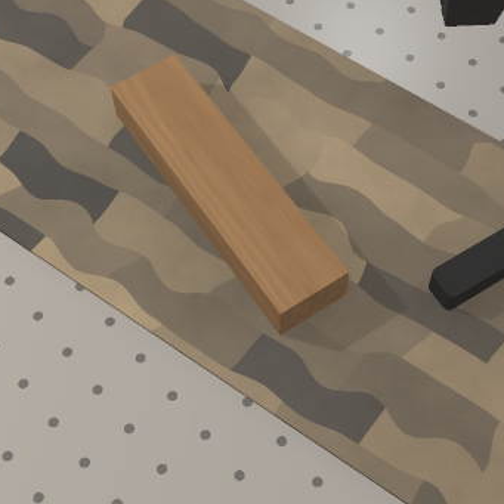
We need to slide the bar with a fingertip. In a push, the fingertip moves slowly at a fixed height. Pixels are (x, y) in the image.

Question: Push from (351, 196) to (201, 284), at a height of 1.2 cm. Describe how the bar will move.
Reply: It slides, and turns clockwise by about 45° (seen from above).

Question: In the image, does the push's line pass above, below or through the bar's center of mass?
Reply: Below it

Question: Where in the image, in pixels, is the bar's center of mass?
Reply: (224, 188)

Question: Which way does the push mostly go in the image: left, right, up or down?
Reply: left
